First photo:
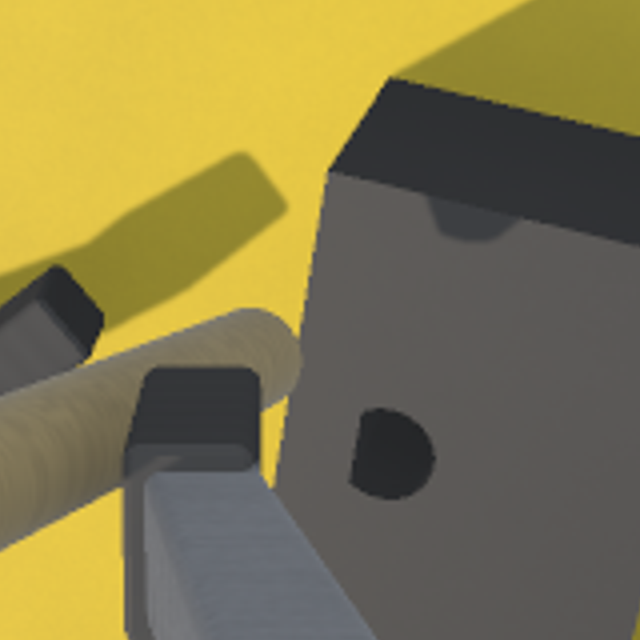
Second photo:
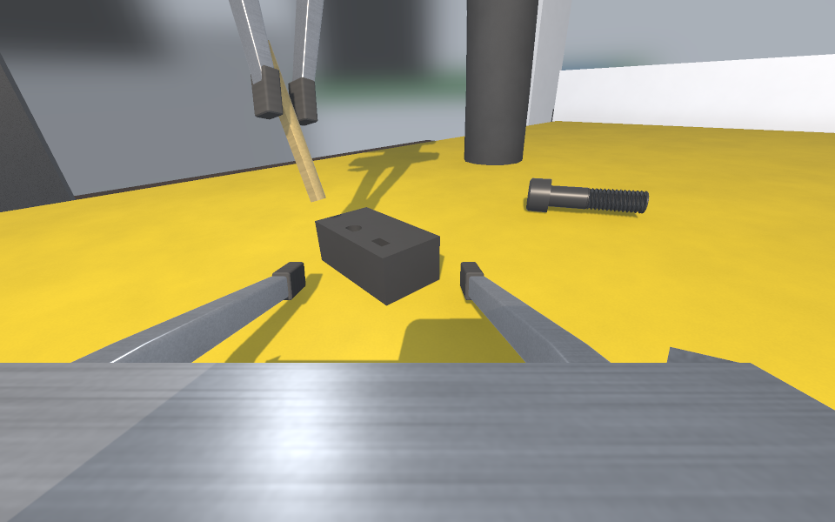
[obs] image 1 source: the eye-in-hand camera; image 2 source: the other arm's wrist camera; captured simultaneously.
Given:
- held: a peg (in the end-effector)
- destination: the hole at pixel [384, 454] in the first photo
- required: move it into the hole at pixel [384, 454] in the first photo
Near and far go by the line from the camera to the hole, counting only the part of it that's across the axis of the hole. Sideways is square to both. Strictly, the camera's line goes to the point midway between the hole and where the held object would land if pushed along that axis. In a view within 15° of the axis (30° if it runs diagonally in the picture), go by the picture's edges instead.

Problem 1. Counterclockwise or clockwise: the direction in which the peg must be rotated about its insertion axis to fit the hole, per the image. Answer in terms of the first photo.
clockwise

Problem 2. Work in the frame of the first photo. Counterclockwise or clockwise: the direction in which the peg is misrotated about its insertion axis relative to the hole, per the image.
counterclockwise

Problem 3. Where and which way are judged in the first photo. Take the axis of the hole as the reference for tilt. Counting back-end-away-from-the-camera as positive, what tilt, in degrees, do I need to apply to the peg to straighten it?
16 degrees

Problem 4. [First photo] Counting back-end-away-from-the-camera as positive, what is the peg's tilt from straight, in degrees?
-16 degrees

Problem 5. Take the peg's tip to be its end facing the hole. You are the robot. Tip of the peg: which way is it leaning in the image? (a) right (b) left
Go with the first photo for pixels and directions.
a

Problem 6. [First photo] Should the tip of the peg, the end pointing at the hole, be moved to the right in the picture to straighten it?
No

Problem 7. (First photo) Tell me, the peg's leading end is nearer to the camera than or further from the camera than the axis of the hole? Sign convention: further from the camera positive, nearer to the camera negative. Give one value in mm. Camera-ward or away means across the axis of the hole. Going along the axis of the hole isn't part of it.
-10

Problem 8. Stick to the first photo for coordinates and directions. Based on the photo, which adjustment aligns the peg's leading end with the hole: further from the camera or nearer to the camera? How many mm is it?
Further, 10 mm
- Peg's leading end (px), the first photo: [251, 359]
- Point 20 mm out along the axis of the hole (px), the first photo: [330, 570]
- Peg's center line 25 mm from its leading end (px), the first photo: [154, 402]
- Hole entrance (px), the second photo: [353, 228]
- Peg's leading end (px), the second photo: [318, 200]
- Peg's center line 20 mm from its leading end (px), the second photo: [303, 160]
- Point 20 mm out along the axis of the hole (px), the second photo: [348, 189]
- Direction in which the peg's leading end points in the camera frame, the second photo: [0.28, 0.92, 0.27]
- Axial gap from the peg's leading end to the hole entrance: 14 mm
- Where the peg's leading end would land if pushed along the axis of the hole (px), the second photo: [322, 226]
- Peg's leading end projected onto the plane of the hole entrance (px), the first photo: [295, 287]

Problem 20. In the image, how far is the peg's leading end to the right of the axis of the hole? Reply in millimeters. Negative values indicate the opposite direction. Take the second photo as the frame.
-15

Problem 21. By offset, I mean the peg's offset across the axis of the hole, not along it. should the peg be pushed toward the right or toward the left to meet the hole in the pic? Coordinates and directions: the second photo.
toward the right

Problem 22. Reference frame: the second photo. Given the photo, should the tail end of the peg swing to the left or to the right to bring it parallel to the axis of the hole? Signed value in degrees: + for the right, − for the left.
11
